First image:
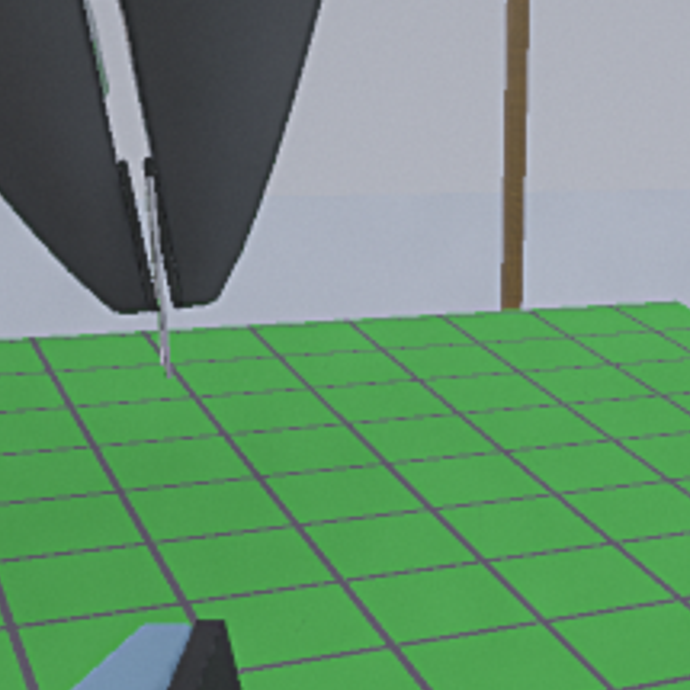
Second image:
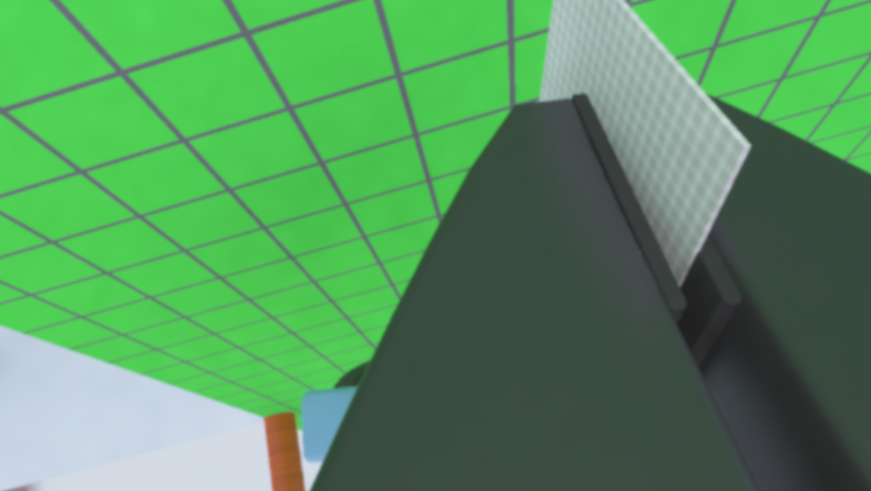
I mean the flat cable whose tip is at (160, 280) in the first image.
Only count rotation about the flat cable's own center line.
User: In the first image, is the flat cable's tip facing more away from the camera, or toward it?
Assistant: toward
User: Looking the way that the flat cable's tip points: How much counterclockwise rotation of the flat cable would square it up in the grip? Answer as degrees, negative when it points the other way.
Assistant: -6
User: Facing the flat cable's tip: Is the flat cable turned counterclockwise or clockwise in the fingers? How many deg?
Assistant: 6° clockwise
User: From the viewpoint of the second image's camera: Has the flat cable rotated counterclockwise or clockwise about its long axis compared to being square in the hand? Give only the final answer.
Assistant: counterclockwise
